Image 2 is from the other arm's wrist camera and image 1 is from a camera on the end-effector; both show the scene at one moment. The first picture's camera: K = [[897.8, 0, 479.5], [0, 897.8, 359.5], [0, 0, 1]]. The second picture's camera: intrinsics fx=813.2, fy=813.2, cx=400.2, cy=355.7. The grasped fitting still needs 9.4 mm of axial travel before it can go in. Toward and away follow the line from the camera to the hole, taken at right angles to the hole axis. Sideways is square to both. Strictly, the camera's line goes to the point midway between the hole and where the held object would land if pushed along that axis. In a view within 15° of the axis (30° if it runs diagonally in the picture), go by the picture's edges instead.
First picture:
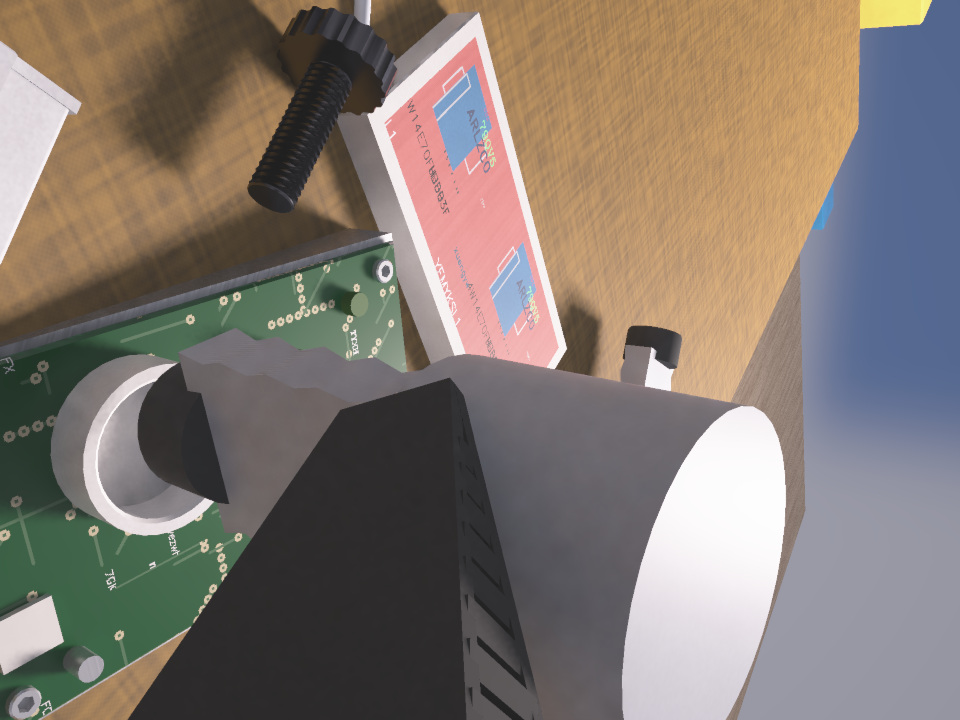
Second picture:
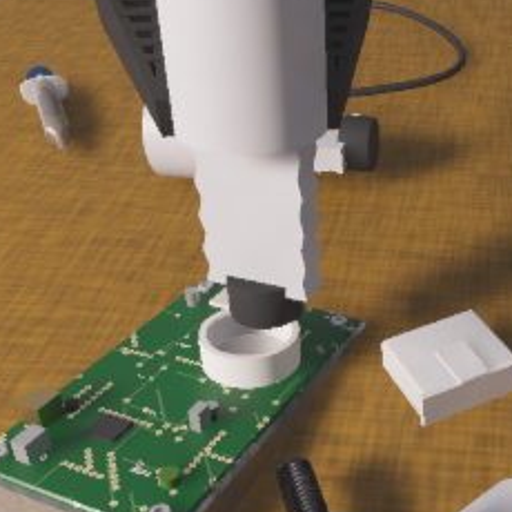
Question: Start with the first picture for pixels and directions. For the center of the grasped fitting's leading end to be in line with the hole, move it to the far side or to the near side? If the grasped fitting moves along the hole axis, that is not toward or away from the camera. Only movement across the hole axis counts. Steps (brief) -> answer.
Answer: The first picture: leading end at [194, 420], hole at [167, 449]
The second picture: leading end at [267, 310], hole at [249, 330]
Let g be the gap along the axis, d the offset away from the first picture's camera, and s the offset downward in the first picture
s ≈ -6.0 mm
In the first picture it looks 2.1 mm out along the axis: 0.59 g + 0.81 d + 0.03 s = 2.1
In the second picture it looks 5.4 mm out along the axis: 0.84 g - 0.16 d + 0.52 s = 5.4
Solving: g = 9.4 mm, d = -4.0 mm
=> far side
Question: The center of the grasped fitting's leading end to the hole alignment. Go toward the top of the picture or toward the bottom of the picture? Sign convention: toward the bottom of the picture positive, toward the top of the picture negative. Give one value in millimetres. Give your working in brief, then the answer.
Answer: Leading end at [194, 420], hole at [167, 449]
Gap along the axis ≈ 9.4 mm
Pushed straight in, it lands at [161, 409]
Its miss has a component of 36.1 px toward the top of the picture
Scale that way ≈ 6.02 px/mm
Offset = 36.1 / 6.02 = 6.0 mm
=> 6.0
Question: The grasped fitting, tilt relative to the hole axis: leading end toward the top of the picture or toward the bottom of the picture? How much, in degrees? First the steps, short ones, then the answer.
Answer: Leading end at [194, 420]
50 mm back along its center line: [425, 495]
If it were straight, that would be at [425, 495]
The difference has a component of 0.0 px toward the top of the picture
At about 7.9 px/mm, that's 0.0 / 7.9 = 0.0 mm
Its tail end leans asin(0.0 / 50) = 0° that way
=> 0°
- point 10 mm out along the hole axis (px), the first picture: [202, 462]
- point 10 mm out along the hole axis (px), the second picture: [246, 302]
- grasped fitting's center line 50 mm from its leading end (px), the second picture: [253, 143]
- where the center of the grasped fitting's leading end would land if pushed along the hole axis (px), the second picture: [269, 337]
